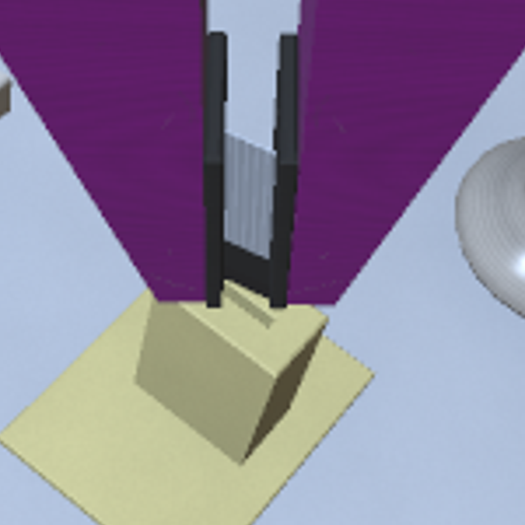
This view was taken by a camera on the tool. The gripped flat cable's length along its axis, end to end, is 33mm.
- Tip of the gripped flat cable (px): (248,287)
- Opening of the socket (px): (243,300)
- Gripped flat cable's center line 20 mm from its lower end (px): (251,206)
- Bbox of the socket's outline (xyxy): [211, 275, 275, 325]
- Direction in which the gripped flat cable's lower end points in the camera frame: [-0.01, 0.53, 0.85]
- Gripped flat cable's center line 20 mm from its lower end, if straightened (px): (276,202)
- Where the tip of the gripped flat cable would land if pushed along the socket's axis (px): (244,298)

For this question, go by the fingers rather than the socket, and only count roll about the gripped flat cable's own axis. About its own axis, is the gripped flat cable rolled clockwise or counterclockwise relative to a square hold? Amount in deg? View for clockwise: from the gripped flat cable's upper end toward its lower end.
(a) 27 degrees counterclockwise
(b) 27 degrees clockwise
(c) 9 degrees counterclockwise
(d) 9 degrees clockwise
b

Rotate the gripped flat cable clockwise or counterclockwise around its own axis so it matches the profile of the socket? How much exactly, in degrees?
Clockwise, 9 degrees

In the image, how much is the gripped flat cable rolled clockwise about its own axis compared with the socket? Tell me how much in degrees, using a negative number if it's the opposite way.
-9

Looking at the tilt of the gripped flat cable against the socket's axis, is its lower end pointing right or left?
Right

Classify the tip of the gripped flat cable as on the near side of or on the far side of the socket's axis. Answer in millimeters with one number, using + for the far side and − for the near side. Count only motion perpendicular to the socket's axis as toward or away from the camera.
+0.4

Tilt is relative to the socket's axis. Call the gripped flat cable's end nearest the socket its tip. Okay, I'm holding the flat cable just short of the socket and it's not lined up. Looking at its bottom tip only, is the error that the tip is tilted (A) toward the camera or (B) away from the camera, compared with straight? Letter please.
B

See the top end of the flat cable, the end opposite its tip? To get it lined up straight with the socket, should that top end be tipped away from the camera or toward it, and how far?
Away from the camera, 4 degrees.
